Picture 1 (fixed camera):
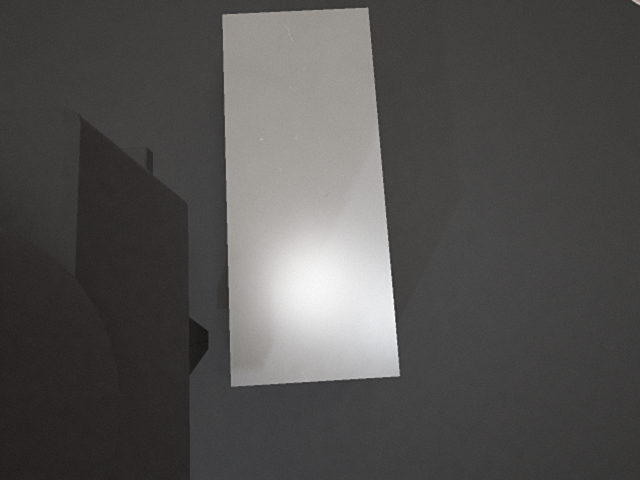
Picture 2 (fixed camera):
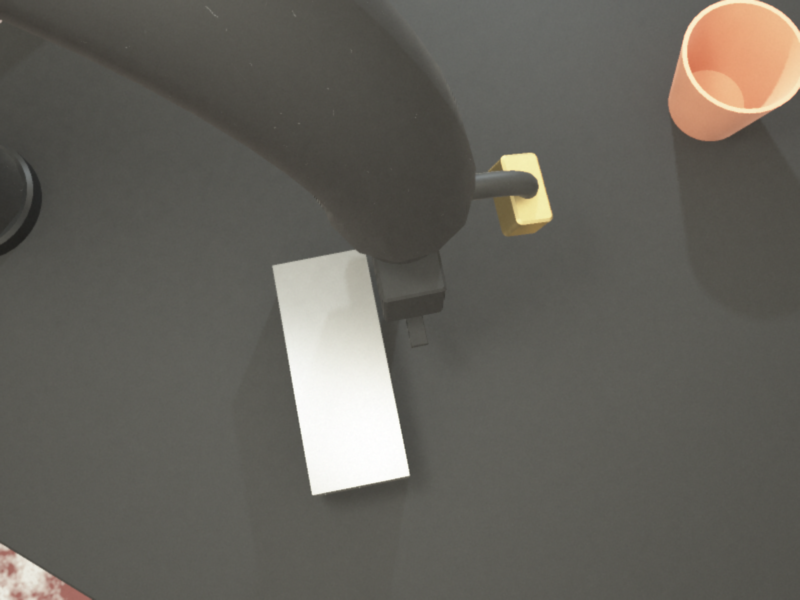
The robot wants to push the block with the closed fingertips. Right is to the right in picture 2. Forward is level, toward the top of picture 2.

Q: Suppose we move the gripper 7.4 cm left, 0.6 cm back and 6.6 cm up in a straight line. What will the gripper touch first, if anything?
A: The block
